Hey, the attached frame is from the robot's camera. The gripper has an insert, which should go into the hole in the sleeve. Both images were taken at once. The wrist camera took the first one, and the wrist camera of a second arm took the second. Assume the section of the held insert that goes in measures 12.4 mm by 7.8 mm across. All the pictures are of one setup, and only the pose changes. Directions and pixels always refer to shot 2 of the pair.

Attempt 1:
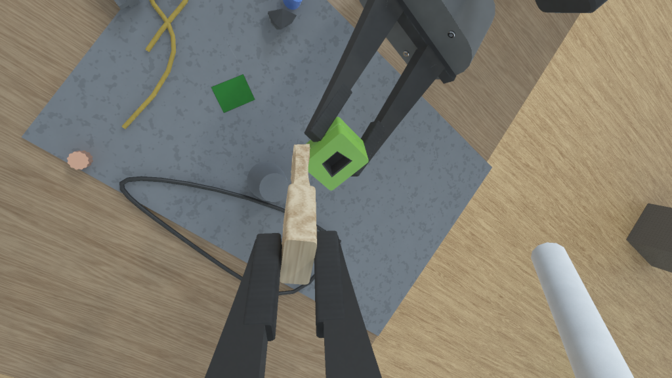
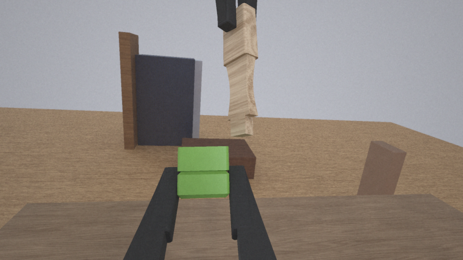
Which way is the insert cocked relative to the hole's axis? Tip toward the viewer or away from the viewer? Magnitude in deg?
0°

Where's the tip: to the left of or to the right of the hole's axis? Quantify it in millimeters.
Right, 21.3 mm
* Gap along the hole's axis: 8.4 mm

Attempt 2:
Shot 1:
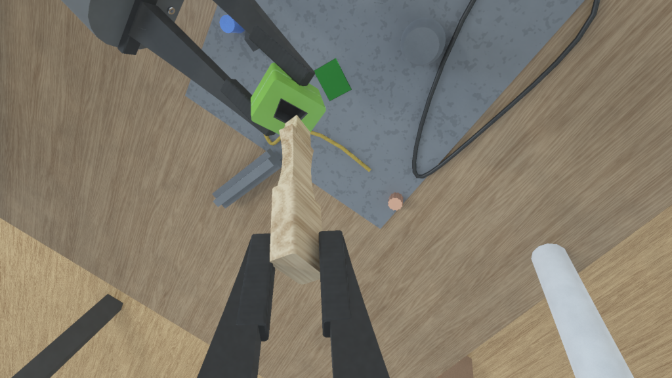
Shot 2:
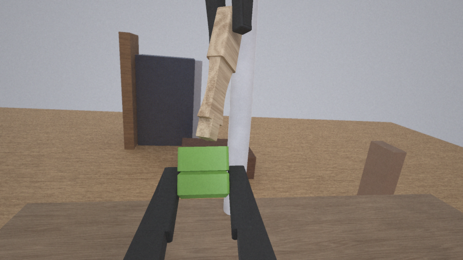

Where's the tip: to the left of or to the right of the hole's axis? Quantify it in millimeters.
Right, 1.3 mm
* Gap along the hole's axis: 6.6 mm

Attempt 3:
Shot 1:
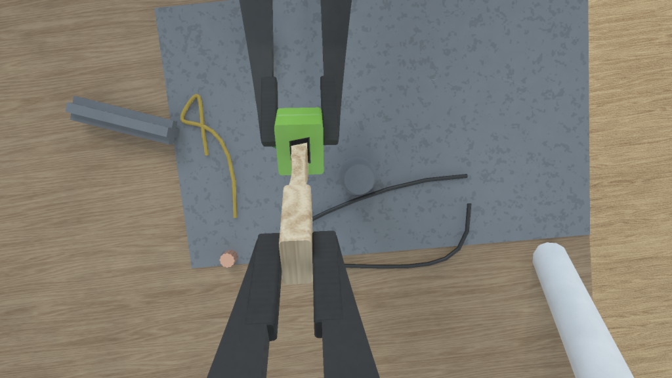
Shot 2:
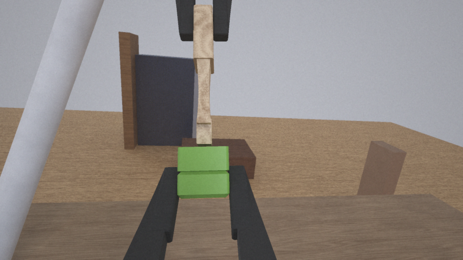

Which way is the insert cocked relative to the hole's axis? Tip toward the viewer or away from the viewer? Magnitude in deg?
0°

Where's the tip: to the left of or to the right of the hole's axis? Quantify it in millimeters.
0.0 mm
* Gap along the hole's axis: 2.6 mm

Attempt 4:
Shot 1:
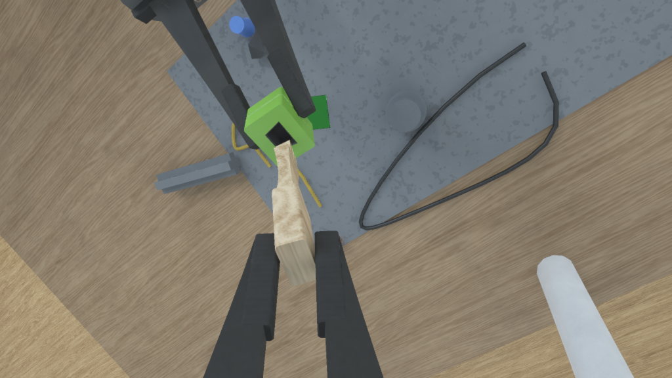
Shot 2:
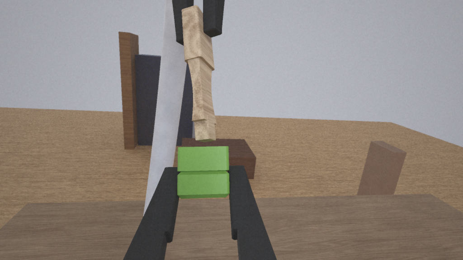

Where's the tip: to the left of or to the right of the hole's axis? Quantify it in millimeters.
Right, 1.0 mm
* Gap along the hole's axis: 5.9 mm

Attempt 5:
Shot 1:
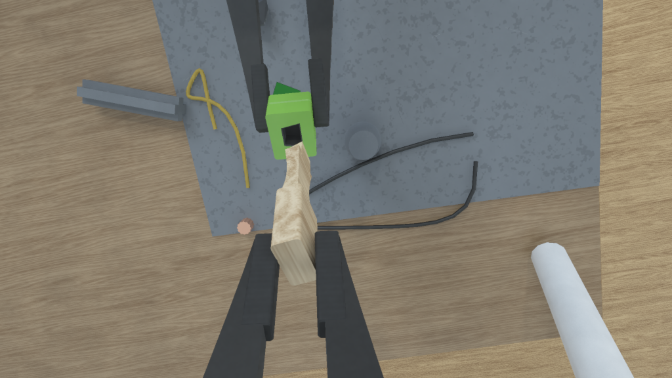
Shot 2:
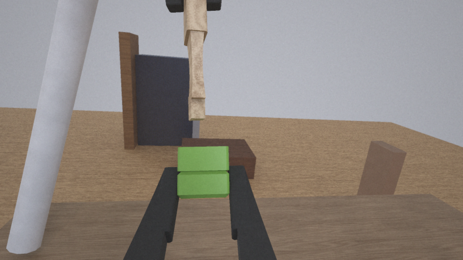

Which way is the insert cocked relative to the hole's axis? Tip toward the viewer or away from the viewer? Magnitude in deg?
Away, 7°

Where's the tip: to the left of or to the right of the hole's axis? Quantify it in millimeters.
Left, 4.1 mm
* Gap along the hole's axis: 16.8 mm
